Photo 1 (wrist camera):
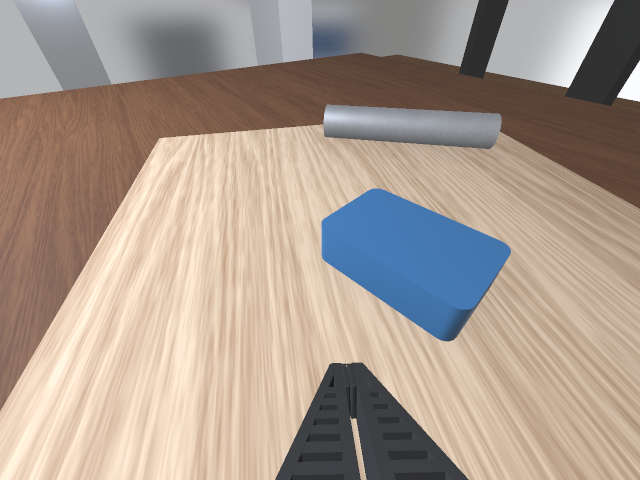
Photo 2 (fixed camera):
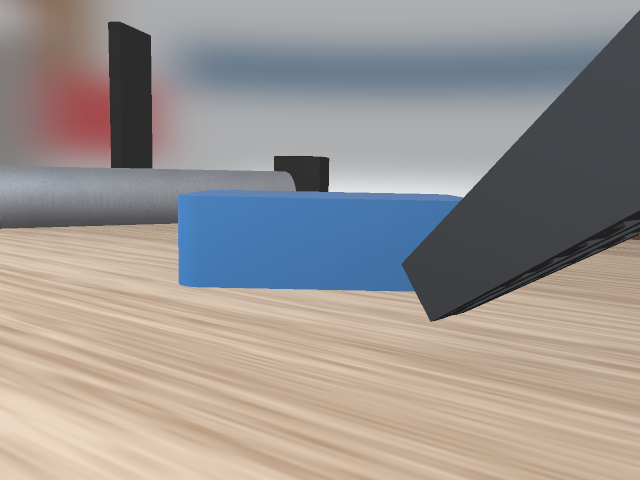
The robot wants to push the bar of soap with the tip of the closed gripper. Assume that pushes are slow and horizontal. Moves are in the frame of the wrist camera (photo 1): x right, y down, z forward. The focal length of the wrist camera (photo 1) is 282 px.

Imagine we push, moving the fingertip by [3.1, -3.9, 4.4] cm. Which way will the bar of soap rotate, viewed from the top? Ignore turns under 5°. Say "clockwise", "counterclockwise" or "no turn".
no turn
